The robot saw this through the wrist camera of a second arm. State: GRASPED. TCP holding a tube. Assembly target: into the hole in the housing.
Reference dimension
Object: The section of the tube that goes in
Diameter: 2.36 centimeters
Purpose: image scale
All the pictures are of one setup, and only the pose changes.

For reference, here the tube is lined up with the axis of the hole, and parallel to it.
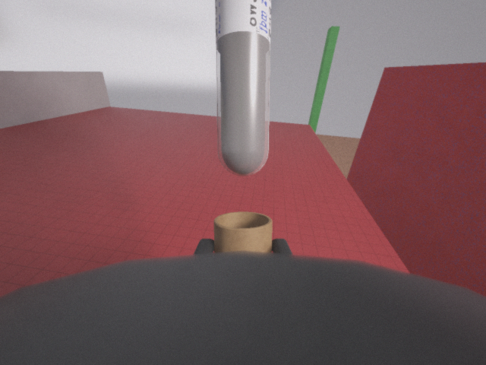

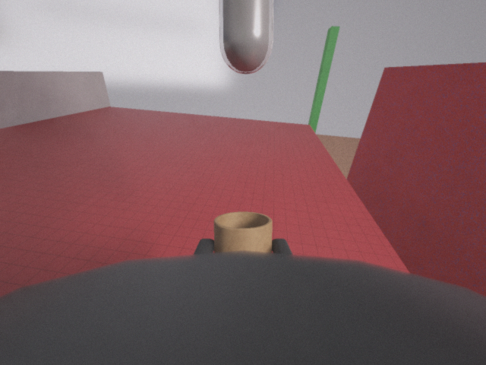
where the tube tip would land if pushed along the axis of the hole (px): (245, 218)

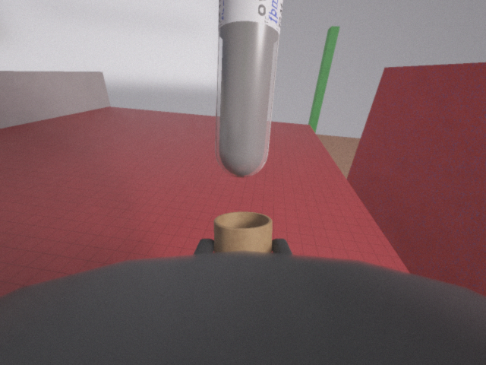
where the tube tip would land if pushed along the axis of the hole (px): (240, 220)

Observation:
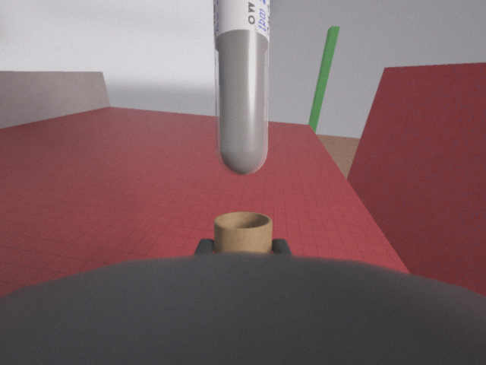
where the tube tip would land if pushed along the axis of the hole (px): (241, 219)

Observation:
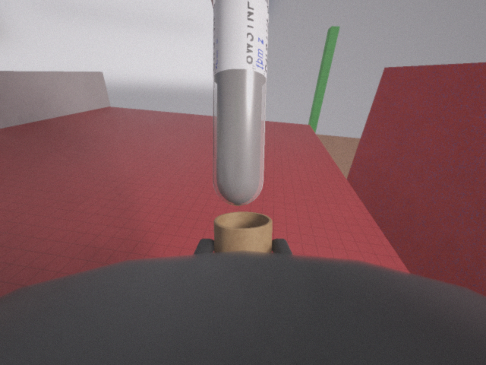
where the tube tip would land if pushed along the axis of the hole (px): (237, 220)

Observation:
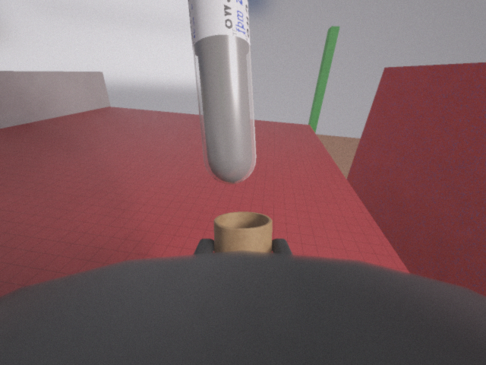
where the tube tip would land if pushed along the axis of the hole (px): (232, 220)

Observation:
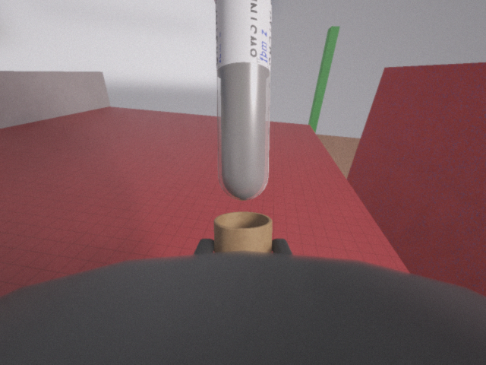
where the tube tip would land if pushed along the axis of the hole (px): (243, 219)

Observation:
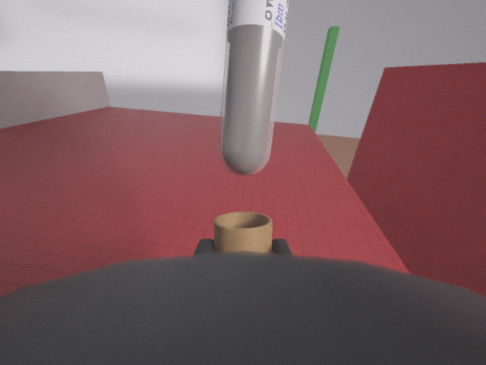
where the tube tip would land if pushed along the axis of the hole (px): (241, 220)
